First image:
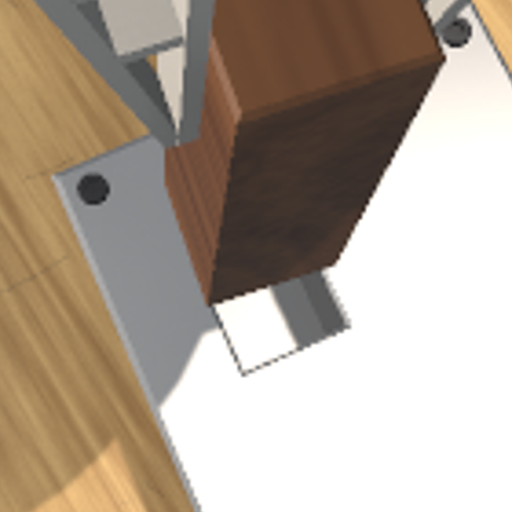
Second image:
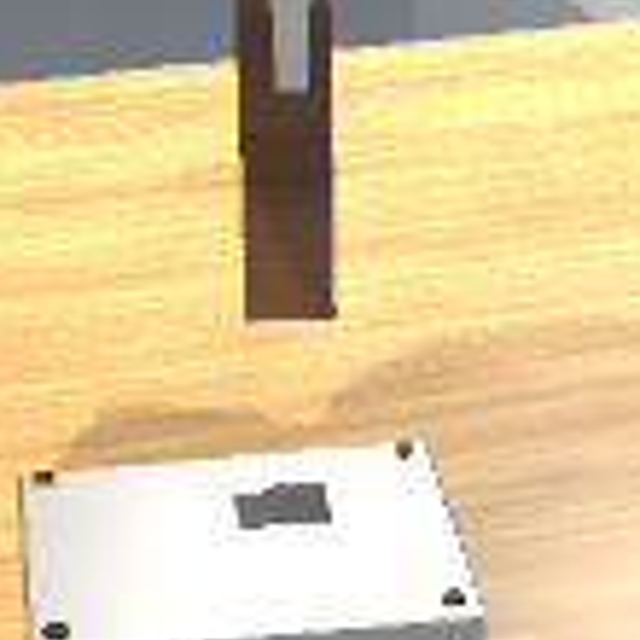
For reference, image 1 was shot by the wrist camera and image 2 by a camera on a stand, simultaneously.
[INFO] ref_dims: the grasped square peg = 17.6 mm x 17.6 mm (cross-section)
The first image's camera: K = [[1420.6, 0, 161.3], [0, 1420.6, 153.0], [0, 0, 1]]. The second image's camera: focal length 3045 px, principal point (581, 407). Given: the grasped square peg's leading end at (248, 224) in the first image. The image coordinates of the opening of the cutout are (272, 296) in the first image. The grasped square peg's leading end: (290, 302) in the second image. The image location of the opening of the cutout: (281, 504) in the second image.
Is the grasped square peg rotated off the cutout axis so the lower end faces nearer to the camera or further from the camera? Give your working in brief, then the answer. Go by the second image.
If it were straight, the grasped square peg would be seen about 67° from end-on
It's seen about 64° from end-on
Its top leans 67 - 64 = 3° nearer to the camera, so its lower end points further from the camera
Final answer: further
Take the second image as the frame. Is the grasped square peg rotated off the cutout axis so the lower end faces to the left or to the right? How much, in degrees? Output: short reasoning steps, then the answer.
Lower end at (290, 302)
30 mm back along its center line: (286, 162)
If it were straight, that would be at (285, 159)
The difference has a component of 1.1 px to the right
At about 5.2 px/mm, that's 1.1 / 5.2 = 0.2 mm
Its top leans asin(0.2 / 30) = 0° that way
Final answer: 0 degrees
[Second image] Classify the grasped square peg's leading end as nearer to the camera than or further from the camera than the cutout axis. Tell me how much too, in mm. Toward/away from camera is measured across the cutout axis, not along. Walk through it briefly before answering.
Lower end at (290, 302), cutout at (281, 504)
Gap along the axis ≈ 43.0 mm
Pushed straight in, it lands at (297, 497)
Its miss has a component of 7.0 px further from the camera
Scale that way ≈ 2.19 px/mm
Offset = 7.0 / 2.19 = 3.2 mm
Final answer: 3.2 mm further
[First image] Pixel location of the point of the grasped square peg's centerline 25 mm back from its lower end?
(261, 170)
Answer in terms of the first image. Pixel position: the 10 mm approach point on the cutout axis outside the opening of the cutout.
(273, 285)
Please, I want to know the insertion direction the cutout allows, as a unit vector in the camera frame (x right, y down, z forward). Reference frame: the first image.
[0.05, 0.27, 0.96]
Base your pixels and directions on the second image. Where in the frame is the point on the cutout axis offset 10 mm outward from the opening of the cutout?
(280, 460)
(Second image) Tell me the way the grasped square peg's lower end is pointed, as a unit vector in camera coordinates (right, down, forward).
[-0.02, 0.88, 0.47]
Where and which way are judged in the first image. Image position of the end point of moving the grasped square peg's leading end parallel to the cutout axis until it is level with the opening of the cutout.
(246, 284)
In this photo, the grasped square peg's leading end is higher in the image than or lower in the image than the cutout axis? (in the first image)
higher
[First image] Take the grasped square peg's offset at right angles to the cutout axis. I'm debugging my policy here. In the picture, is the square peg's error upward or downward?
Upward
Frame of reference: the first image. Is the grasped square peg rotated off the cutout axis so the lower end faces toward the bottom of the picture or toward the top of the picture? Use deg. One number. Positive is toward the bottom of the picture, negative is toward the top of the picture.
1
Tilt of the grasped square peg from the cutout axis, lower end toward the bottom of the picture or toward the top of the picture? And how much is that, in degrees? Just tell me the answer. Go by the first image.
1 degree down
